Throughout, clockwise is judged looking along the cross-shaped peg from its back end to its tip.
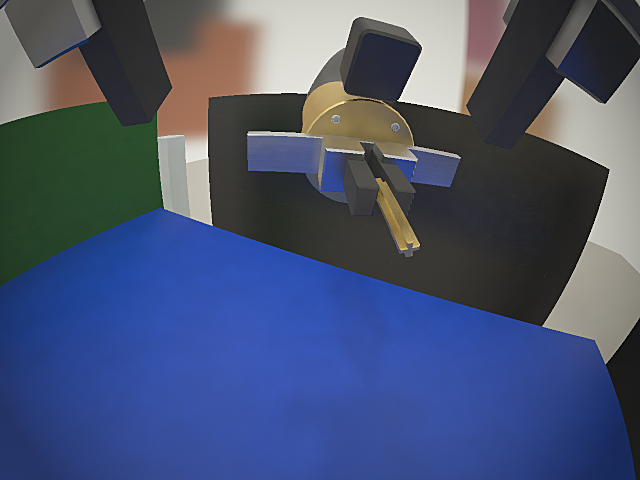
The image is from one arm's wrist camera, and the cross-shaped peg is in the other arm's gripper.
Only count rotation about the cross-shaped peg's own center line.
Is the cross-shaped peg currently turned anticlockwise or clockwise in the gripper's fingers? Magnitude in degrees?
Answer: 17° clockwise

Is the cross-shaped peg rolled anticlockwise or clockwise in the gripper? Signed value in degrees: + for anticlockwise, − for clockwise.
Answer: -17

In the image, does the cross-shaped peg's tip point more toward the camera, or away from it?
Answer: Toward
